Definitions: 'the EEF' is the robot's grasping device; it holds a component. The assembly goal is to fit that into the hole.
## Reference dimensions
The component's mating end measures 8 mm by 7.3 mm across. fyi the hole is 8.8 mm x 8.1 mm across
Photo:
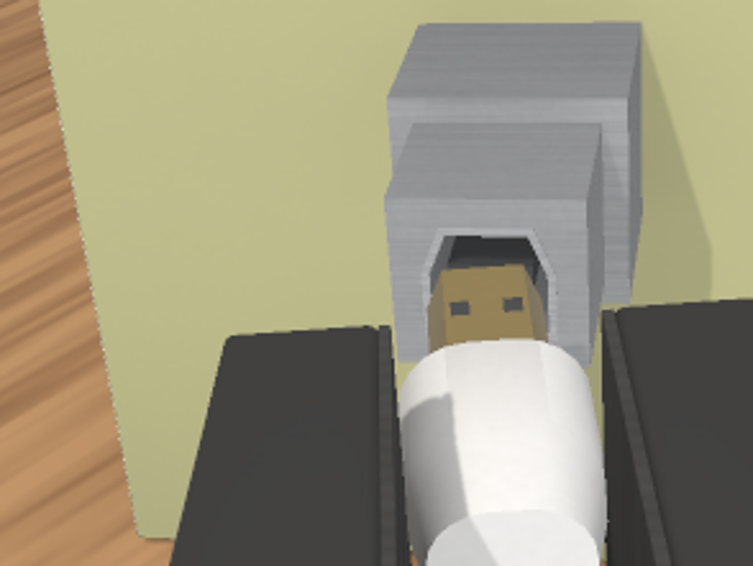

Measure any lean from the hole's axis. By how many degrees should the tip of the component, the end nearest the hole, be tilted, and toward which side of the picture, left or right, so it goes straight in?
10° to the right
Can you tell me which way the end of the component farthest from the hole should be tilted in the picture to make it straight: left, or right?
Left
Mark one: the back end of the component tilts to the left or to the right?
right
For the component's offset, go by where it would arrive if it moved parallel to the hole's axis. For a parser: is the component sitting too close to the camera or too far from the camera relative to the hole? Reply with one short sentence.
It is too close to the camera.
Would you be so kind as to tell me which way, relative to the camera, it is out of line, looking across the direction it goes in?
Toward the camera
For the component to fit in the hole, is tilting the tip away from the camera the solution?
No
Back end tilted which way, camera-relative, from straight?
Toward the camera.
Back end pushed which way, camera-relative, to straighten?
Away from the camera.
